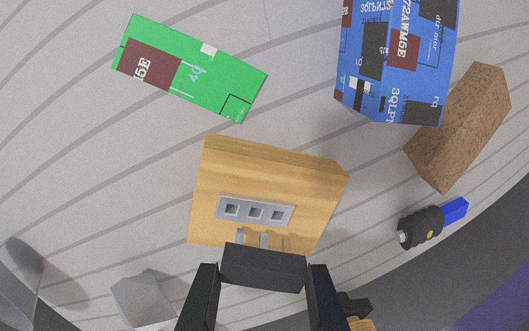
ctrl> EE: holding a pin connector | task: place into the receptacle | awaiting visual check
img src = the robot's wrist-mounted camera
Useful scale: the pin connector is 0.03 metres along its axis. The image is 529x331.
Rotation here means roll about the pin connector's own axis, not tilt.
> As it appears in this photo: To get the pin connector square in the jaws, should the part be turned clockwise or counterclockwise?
Counterclockwise
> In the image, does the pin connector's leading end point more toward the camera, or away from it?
Away
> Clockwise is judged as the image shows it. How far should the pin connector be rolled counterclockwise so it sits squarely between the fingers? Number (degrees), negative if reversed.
+13
